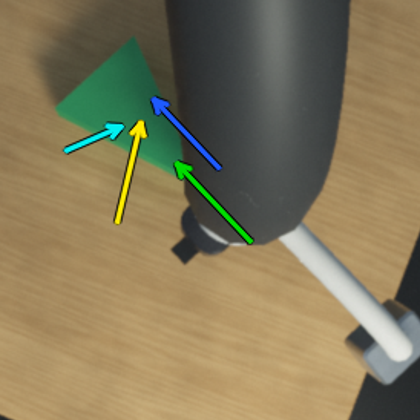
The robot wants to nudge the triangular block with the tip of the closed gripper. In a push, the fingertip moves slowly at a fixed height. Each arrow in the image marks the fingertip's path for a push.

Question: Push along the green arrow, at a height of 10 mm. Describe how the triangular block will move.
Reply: It slides along with almost no turn.
